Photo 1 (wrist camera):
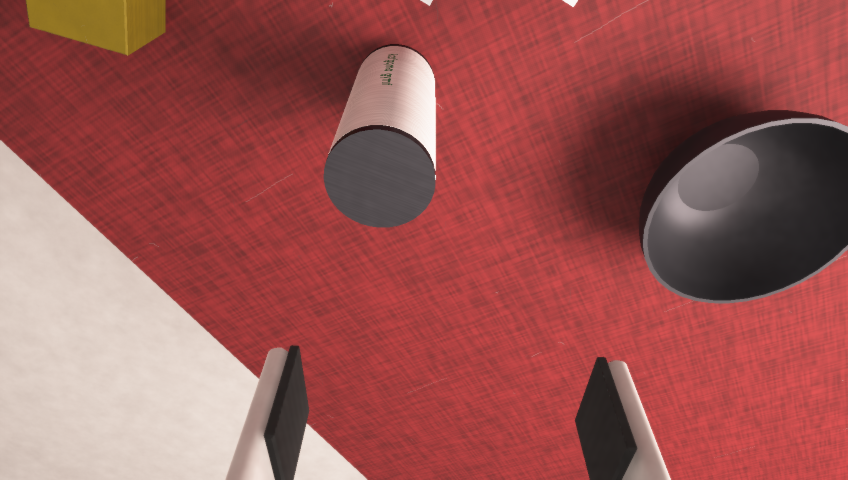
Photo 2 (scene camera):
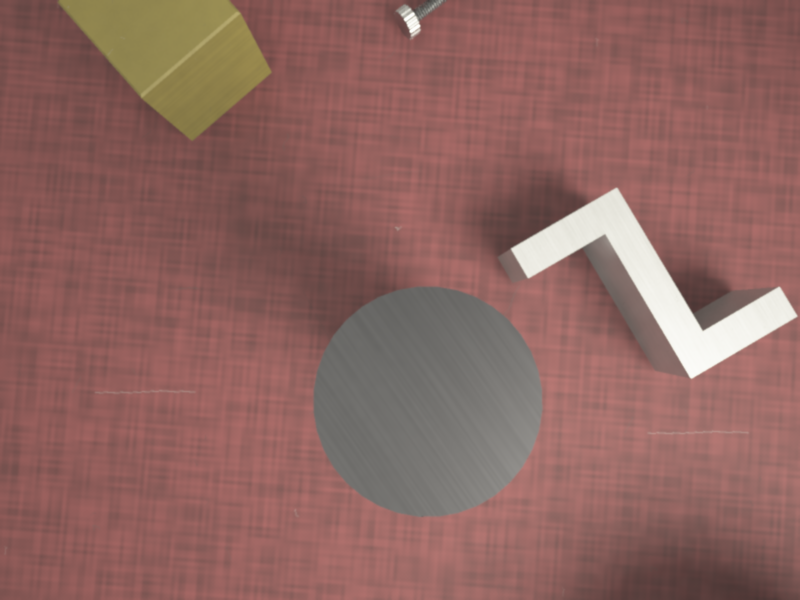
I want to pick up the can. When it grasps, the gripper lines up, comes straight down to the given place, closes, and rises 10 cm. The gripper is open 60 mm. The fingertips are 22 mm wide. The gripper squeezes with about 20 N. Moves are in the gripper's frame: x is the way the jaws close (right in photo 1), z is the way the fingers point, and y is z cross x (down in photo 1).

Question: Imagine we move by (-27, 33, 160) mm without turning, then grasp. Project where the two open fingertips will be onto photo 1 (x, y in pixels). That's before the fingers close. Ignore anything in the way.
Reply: (322, 162) and (441, 166)

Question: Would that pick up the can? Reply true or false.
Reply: true
